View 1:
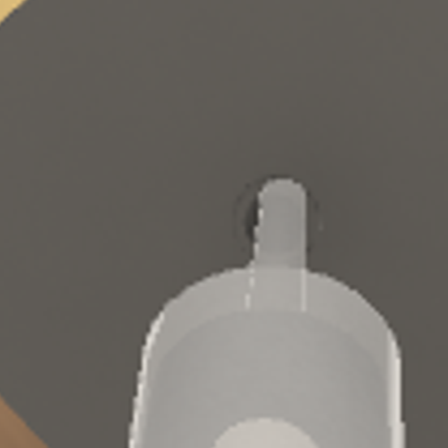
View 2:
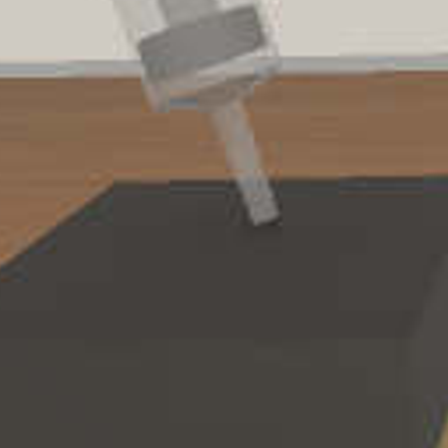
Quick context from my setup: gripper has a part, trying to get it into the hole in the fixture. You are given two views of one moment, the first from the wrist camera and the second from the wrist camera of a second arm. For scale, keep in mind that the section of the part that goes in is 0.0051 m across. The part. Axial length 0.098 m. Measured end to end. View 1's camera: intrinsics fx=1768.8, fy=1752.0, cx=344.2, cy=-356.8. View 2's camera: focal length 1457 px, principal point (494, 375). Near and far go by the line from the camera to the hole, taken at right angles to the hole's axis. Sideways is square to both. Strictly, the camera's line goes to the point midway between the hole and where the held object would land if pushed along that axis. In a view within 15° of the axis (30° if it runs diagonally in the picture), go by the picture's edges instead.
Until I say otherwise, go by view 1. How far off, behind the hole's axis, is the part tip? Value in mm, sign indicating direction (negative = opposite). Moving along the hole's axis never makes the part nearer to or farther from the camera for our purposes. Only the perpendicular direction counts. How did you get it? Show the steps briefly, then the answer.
View 1: tip at (282, 196), hole at (274, 223)
View 2: tip at (266, 219), hole at (261, 222)
Let g be the gap along the axis, d the offset away from view 1's camera, and s the offset to the right in view 1
s ≈ -0.2 mm
In view 1 it looks -2.6 mm out along the axis: 0.4 g + 0.92 d = -2.6
In view 2 it looks 0.4 mm out along the axis: 0.97 g + 0.26 d - 0.04 s = 0.4
Solving: g = 1.3 mm, d = -3.4 mm
Answer: -3.4
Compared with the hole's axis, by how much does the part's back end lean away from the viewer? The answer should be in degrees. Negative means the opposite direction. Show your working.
Tip at (282, 196)
20 mm back along its center line: (272, 352)
If it were straight, that would be at (246, 286)
The difference has a component of 56.0 px away from the viewer
At about 11.38 px/mm, that's 56.0 / 11.38 = 4.9 mm
Its back end leans asin(4.9 / 20) = 14° that way, so its tip points toward the viewer
Answer: 14
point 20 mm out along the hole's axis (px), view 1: (238, 316)
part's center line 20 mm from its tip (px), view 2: (222, 97)
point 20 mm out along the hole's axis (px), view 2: (248, 98)
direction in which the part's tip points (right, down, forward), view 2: [0.31, 0.93, 0.19]
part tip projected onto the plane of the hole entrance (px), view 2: (267, 227)
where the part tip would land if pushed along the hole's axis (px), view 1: (284, 191)
